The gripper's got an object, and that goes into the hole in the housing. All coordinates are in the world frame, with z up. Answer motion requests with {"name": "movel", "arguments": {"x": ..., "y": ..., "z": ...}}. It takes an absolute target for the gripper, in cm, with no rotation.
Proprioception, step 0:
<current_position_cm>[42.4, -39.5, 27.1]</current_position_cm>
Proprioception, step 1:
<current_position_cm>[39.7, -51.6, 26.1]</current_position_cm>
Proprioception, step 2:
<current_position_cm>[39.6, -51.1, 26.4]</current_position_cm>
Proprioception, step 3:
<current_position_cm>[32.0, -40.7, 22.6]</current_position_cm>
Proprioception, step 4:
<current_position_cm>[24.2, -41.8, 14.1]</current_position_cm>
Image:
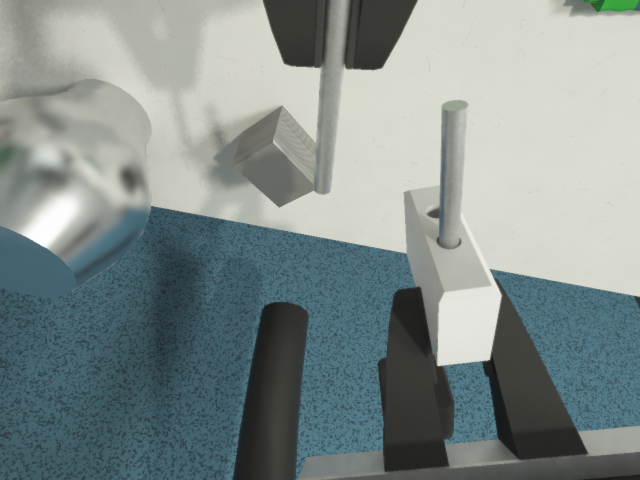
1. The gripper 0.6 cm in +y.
{"name": "movel", "arguments": {"x": 24.2, "y": -41.2, "z": 14.1}}
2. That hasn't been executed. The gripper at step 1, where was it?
[39.7, -51.6, 26.1]
